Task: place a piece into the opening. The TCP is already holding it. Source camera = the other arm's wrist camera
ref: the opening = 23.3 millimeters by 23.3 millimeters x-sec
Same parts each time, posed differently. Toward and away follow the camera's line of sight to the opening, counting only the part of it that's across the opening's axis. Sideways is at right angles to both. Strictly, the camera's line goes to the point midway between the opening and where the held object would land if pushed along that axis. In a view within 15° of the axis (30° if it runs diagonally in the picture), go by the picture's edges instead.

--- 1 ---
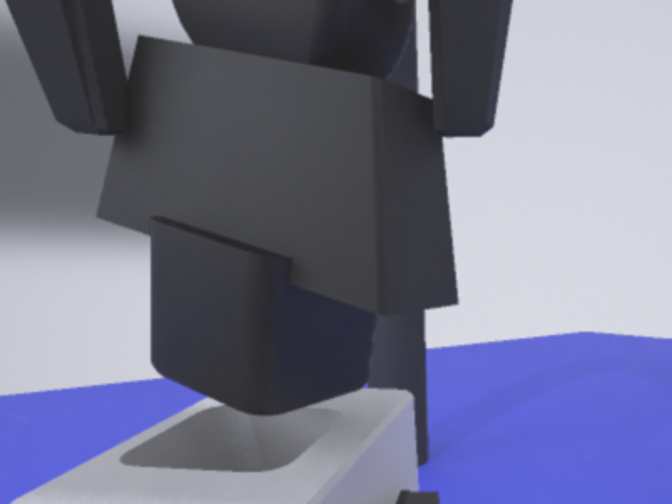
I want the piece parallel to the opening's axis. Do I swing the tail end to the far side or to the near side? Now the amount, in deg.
far side, 6°
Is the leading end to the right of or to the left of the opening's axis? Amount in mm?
right, 4.4 mm
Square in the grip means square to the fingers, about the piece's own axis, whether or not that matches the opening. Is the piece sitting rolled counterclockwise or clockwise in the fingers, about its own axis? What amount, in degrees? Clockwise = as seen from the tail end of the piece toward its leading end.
clockwise, 19°

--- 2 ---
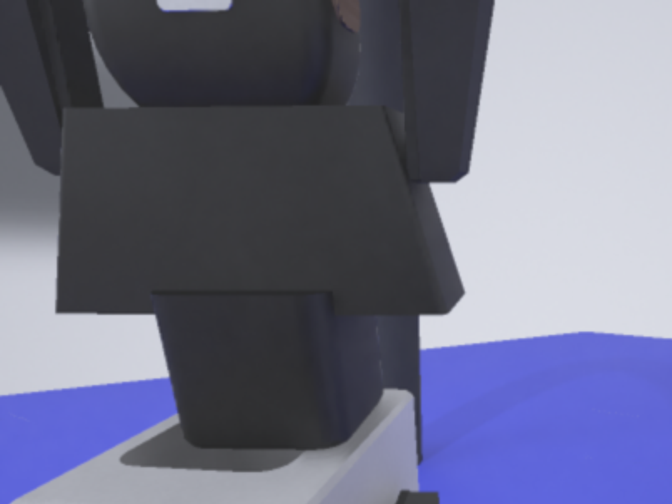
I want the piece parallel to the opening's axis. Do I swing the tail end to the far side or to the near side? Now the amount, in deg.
far side, 1°
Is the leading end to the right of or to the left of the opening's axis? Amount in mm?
right, 7.2 mm
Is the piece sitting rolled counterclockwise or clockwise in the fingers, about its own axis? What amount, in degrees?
counterclockwise, 3°

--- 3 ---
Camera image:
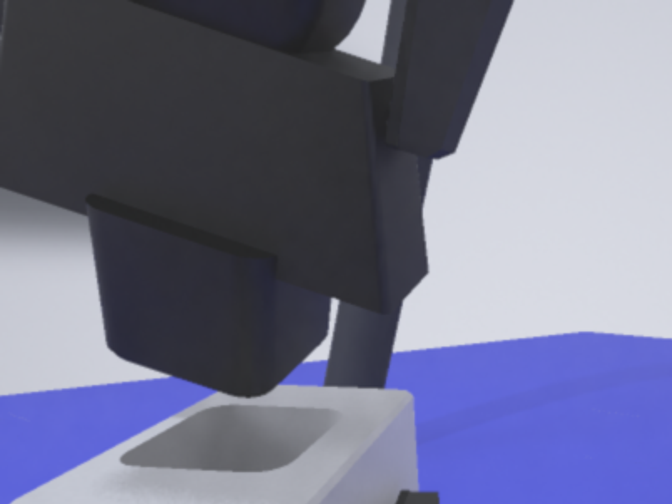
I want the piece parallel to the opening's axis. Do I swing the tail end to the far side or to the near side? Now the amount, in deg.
far side, 20°
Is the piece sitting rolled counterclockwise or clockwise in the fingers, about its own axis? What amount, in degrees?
counterclockwise, 1°

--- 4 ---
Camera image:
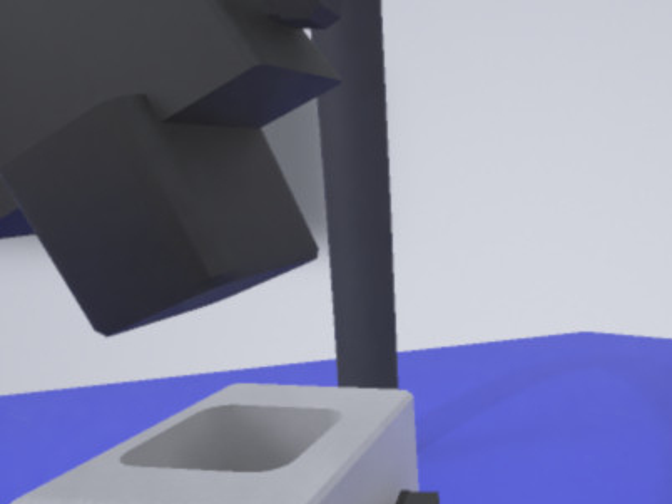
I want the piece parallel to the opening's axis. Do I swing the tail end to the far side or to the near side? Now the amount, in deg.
near side, 12°
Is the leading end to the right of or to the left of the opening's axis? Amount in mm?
0.0 mm

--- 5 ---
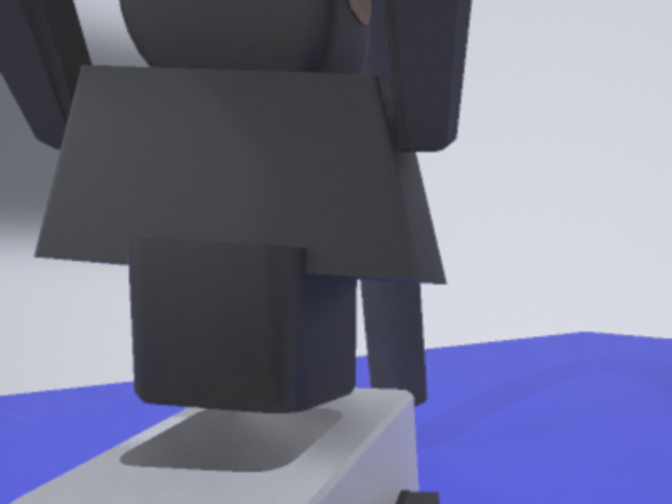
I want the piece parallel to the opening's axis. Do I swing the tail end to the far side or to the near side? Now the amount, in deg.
near side, 8°
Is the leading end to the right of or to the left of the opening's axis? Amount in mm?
right, 2.6 mm
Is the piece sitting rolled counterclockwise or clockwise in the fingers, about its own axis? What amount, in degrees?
0°

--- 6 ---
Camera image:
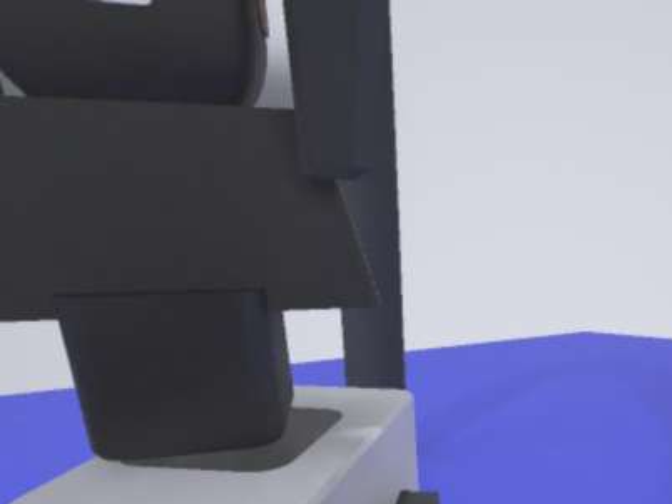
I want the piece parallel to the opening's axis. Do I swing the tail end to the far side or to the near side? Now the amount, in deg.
0°
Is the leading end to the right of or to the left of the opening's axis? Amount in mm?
left, 4.2 mm
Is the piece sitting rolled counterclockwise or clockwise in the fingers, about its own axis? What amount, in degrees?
counterclockwise, 22°

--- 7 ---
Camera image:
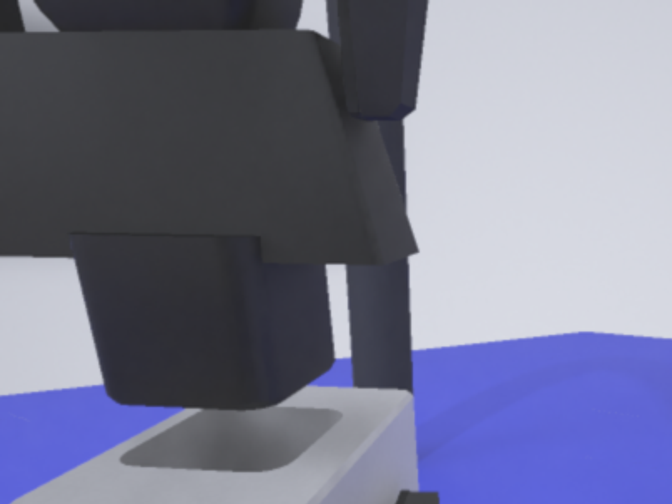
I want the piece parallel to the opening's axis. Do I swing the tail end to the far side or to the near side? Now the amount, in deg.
0°
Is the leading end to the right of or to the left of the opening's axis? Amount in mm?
0.0 mm
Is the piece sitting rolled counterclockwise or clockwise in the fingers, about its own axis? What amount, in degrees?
0°

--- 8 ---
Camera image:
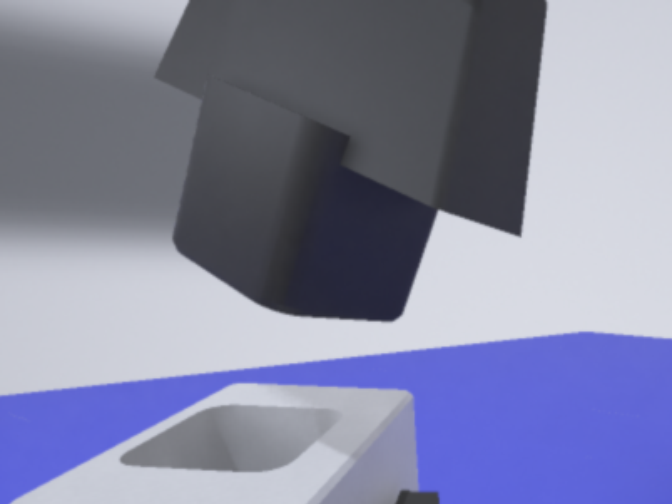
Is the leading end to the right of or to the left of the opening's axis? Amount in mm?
right, 9.0 mm
